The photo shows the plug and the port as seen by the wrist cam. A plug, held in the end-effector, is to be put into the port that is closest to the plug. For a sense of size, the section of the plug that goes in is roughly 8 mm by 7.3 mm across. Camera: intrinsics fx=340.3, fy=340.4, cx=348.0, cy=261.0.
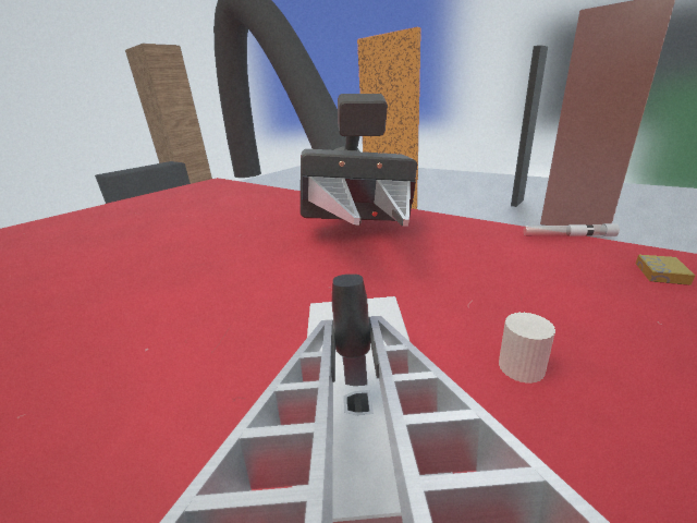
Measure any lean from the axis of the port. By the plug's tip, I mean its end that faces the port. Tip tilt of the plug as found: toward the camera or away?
As found, the tip is tilted 7° toward the camera.

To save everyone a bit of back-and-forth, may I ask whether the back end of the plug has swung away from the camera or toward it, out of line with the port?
Away
